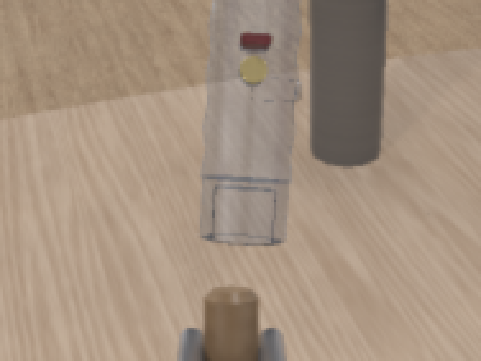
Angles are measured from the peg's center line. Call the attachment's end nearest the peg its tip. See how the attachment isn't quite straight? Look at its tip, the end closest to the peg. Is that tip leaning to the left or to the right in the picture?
Left
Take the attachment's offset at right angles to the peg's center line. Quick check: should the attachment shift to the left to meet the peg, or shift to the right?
It should shift to the left.
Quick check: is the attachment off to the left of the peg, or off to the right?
It's off to the right.
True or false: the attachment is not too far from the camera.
True
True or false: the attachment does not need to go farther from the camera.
False
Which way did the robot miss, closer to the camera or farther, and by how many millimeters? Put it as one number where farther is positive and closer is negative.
-3.8 mm
